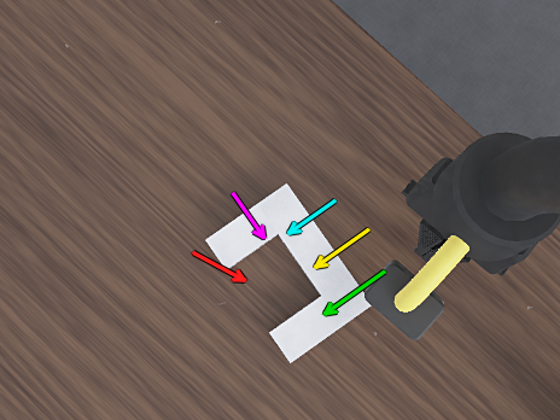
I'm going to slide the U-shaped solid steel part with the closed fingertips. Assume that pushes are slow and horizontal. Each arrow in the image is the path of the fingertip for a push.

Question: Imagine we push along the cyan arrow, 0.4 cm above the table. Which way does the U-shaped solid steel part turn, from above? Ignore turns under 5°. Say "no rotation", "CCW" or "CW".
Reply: CCW
